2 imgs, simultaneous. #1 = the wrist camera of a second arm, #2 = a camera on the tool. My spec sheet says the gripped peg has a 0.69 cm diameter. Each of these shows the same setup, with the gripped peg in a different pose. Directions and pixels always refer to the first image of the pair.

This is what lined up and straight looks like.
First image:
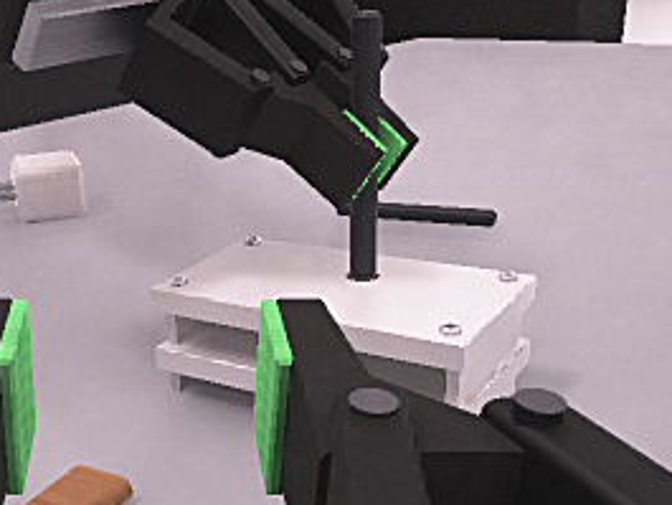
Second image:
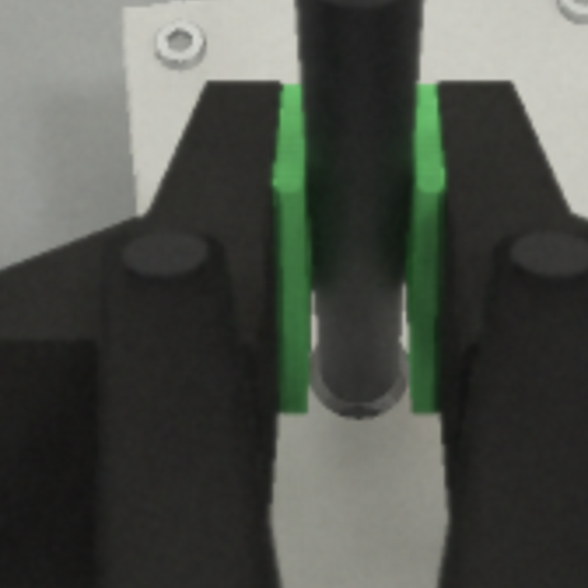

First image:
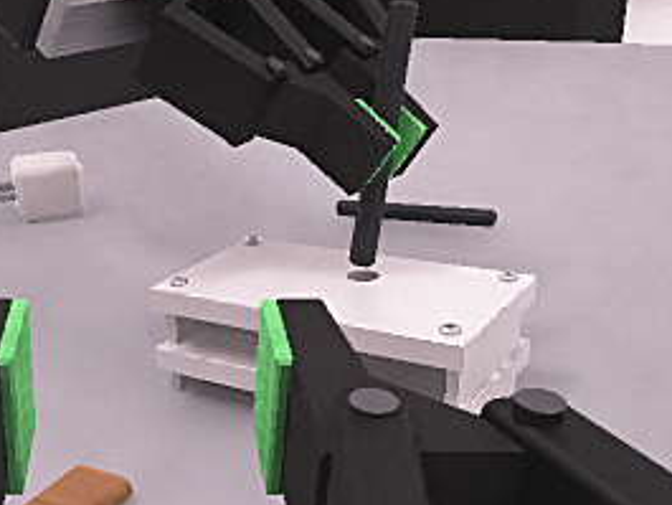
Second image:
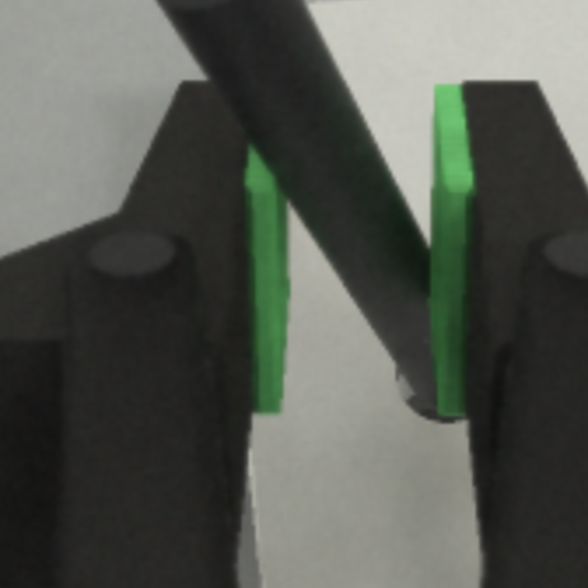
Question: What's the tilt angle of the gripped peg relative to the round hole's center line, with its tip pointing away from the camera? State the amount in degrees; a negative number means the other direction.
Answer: -11
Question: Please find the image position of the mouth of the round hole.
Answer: (362, 275)
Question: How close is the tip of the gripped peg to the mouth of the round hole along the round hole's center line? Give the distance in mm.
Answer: 2.8 mm

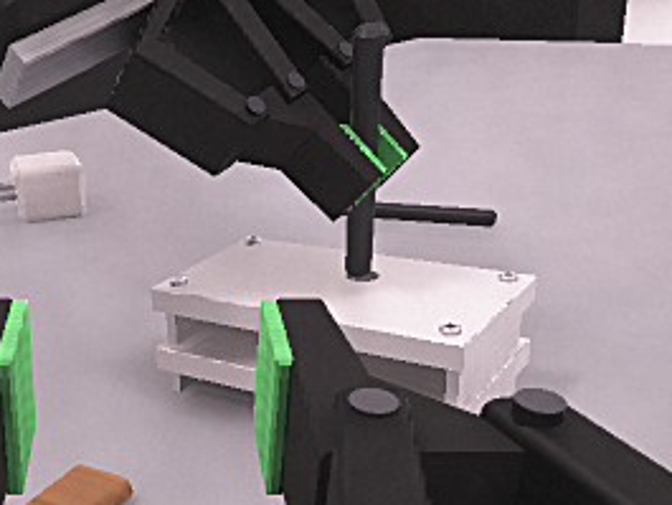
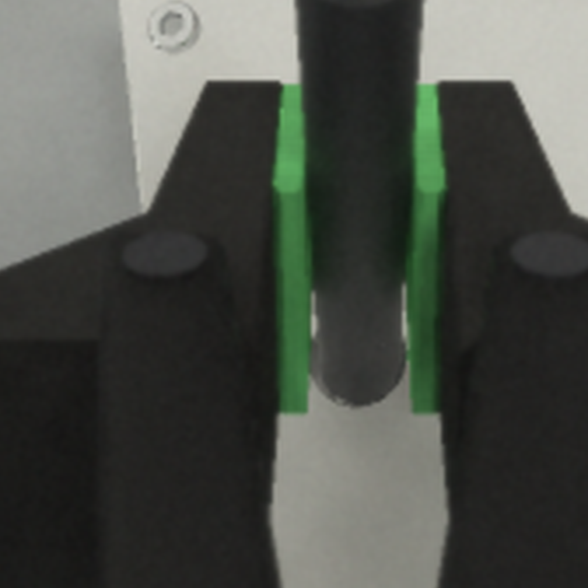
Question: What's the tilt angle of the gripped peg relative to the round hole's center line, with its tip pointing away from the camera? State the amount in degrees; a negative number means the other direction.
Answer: 15
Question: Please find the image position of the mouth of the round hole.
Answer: (362, 275)
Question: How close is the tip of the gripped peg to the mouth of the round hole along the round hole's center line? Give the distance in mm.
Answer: 0.7 mm

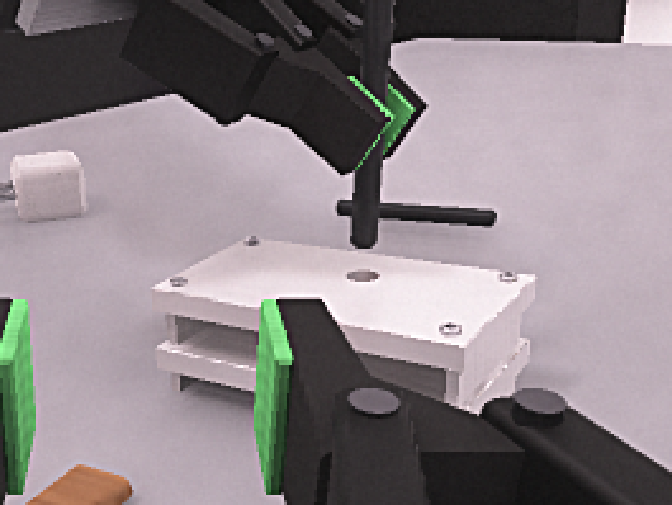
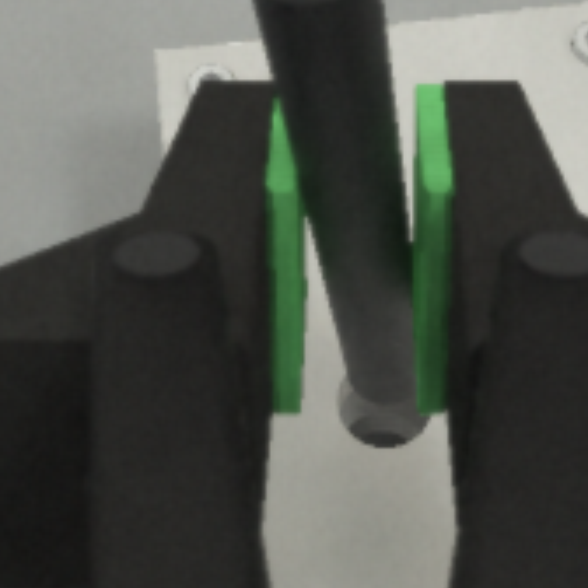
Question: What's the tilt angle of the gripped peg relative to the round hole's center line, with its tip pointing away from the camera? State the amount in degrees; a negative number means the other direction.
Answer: -3
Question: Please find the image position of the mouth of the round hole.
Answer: (362, 275)
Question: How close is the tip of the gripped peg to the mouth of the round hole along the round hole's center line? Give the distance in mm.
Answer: 8.2 mm

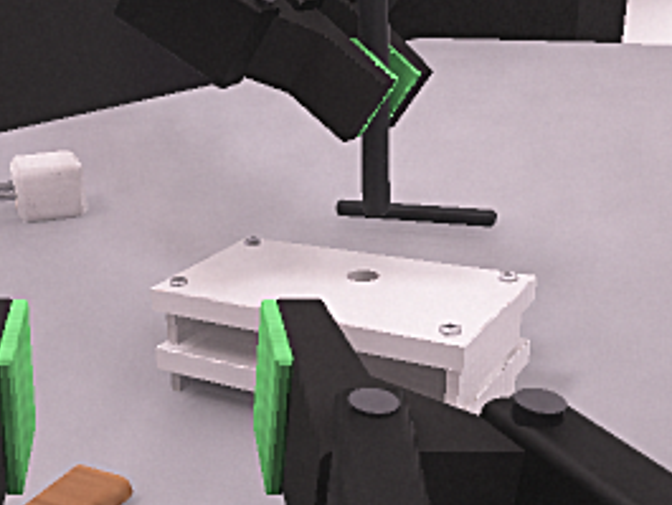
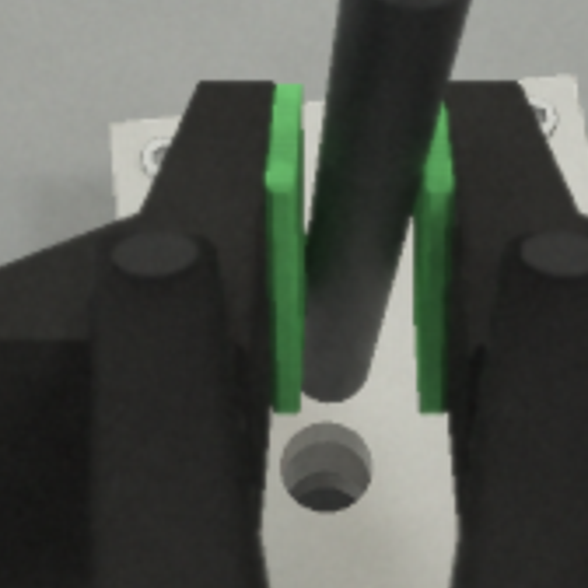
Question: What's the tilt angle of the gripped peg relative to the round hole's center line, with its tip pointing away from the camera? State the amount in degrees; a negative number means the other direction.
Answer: 3
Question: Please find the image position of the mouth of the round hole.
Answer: (362, 275)
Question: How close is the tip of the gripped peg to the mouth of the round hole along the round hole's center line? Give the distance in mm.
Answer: 17.5 mm

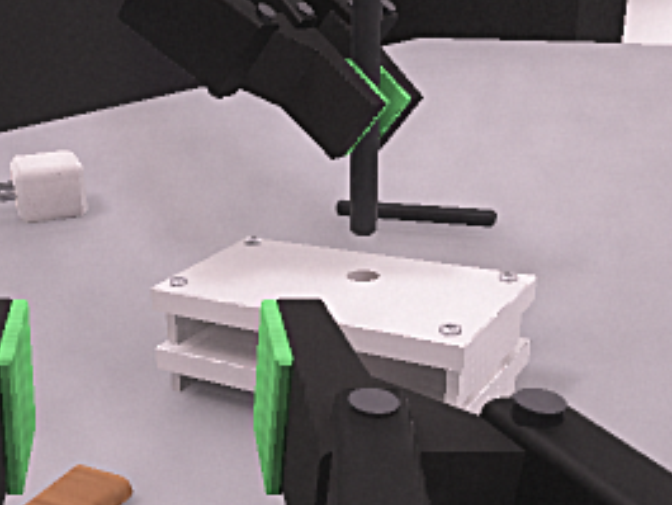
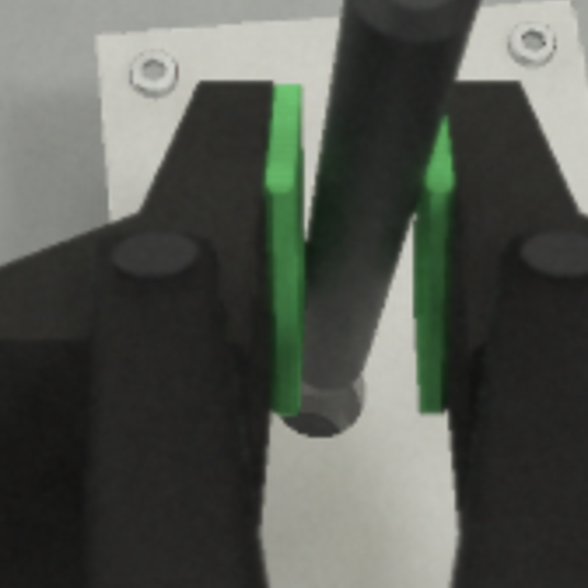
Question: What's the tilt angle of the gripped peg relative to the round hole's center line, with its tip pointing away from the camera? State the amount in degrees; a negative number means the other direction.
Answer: 0
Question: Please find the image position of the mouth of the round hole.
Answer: (362, 275)
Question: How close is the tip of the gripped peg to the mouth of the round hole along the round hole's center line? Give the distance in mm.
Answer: 11.6 mm
